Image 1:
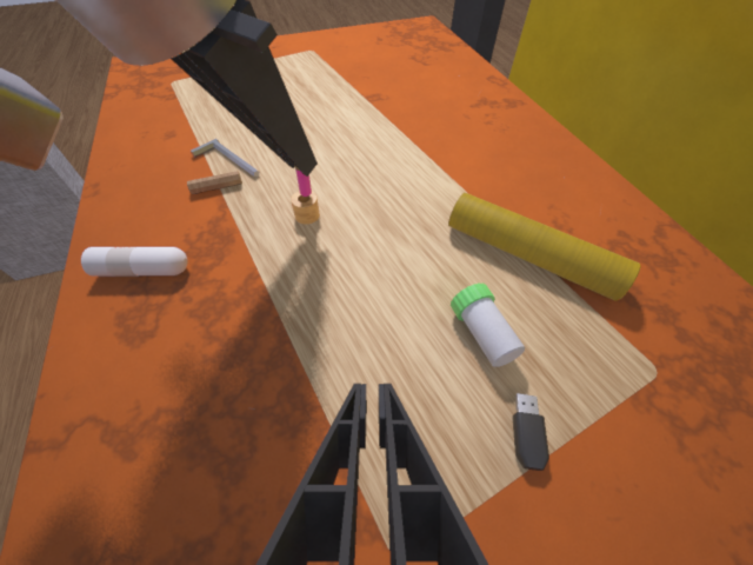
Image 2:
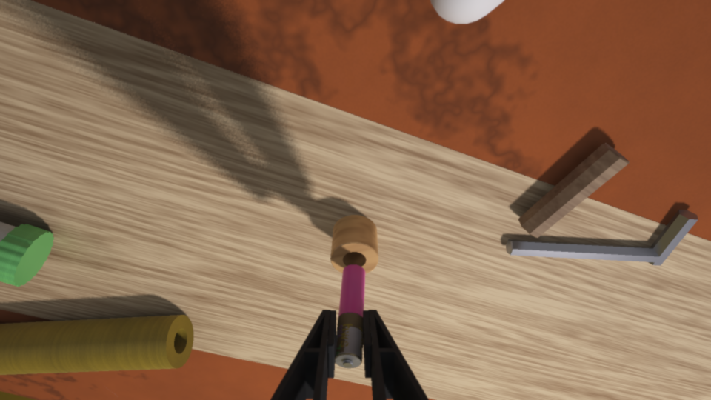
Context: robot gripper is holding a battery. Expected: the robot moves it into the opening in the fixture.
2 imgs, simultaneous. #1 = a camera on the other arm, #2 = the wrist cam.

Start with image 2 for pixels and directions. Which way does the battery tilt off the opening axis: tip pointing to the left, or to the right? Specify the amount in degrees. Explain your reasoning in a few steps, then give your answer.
Tip at (354, 271)
30 mm back along its center line: (350, 328)
If it were straight, that would be at (352, 328)
The difference has a component of 2.6 px to the left
At about 2.51 px/mm, that's 2.6 / 2.51 = 1.0 mm
Its tail end leans asin(1.0 / 30) = 2° that way, so its tip points to the right
Answer: Right, 2°
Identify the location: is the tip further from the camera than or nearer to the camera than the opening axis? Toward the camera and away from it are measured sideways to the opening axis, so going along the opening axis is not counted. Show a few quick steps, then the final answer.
Image 2: tip at (354, 271), opening at (354, 260)
Image 1: tip at (305, 192), opening at (303, 198)
Let g be the gap along the axis, d the offset away from image 2's camera, and s the offset to the right in image 2
s ≈ 0.0 mm
In image 2 it looks 5.3 mm out along the axis: 0.72 g + 0.69 d = 5.3
In image 1 it looks 2.6 mm across the axis (right is positive): 0.82 d - 0.57 s = 2.6
Solving: g = 4.3 mm, d = 3.2 mm
Answer: Further
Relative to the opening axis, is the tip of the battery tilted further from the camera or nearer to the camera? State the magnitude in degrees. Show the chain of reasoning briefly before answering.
Tip at (354, 271)
30 mm back along its center line: (350, 328)
If it were straight, that would be at (352, 328)
The difference has a component of 0.1 px further from the camera
At about 1.47 px/mm, that's 0.1 / 1.47 = 0.1 mm
Its tail end leans asin(0.1 / 30) = 0° that way
Answer: 0°
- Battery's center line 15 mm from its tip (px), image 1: (303, 178)
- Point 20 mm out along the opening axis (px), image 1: (300, 179)
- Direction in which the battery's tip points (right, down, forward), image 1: [-0.02, 0.57, 0.82]
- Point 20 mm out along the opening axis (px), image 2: (353, 294)
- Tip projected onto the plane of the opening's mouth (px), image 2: (354, 264)
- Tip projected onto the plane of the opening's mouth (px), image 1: (306, 196)
